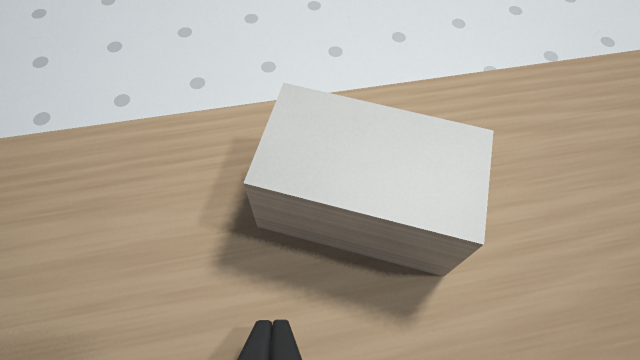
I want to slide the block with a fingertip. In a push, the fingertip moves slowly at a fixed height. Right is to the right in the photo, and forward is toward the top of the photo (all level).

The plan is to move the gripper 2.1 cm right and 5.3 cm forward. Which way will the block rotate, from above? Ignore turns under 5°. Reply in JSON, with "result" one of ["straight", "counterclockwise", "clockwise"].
{"result": "clockwise"}

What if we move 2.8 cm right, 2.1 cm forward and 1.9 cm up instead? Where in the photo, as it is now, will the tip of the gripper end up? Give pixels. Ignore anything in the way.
(373, 241)

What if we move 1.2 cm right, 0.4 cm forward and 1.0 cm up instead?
(313, 310)
